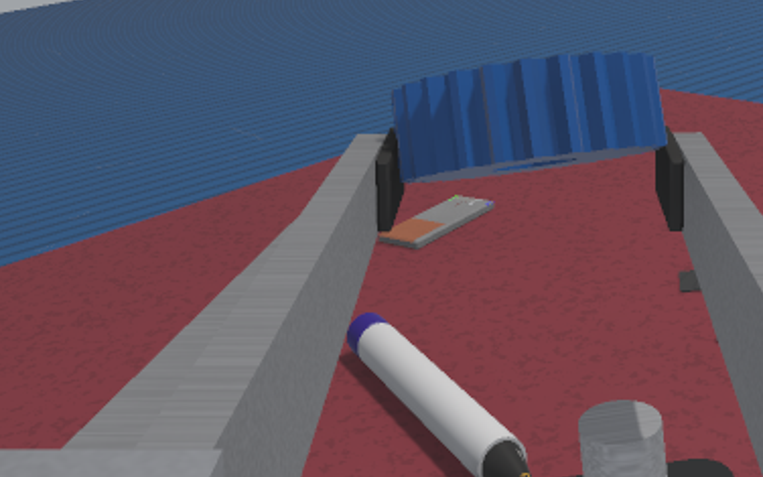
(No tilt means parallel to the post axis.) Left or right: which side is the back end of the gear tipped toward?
Left

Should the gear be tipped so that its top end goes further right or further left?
right

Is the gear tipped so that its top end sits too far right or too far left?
left

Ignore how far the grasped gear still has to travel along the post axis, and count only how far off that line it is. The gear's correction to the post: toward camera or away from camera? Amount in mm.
Toward camera, 5 mm.

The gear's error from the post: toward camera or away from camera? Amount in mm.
Away from camera, 5 mm.

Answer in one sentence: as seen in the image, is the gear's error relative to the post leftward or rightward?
Its error is leftward.

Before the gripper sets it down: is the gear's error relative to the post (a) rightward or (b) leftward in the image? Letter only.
b

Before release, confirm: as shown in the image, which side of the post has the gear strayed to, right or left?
Left

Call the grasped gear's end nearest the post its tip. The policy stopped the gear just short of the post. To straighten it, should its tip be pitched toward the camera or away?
Its tip should be pitched away from the camera.

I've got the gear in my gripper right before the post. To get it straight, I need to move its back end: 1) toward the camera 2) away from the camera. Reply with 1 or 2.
1
